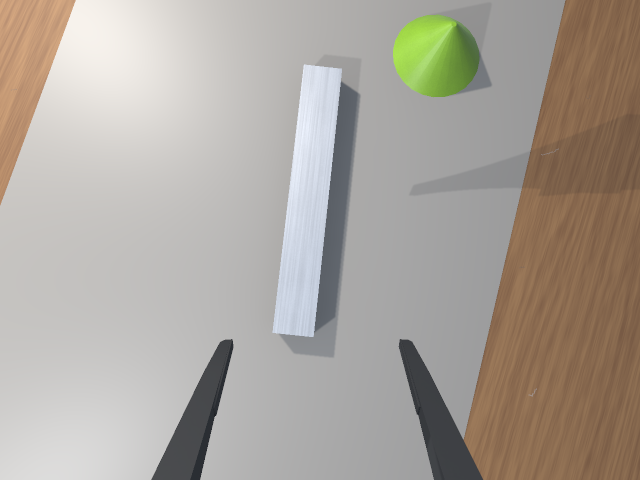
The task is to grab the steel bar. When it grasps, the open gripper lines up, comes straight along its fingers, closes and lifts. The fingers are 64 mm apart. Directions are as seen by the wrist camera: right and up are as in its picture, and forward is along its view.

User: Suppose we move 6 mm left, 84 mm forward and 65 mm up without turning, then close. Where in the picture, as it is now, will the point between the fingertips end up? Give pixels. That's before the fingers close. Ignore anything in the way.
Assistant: (307, 197)

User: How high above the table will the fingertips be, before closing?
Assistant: 15 mm

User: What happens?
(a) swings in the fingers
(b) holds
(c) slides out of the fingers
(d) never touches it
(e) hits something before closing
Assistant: c

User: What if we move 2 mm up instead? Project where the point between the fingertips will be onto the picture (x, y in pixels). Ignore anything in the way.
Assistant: (316, 338)

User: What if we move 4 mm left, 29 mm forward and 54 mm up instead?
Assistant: (308, 209)

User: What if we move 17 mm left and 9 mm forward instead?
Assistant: (275, 336)

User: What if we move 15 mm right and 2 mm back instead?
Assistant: (355, 343)
